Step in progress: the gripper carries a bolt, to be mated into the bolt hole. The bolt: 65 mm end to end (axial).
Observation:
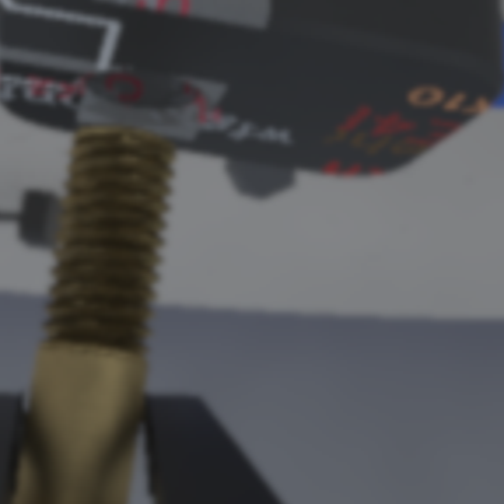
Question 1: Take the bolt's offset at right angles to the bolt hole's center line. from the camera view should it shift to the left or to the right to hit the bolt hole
to the right
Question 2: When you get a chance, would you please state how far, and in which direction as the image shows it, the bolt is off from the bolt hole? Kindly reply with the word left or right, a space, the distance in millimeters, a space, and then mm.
left 1 mm
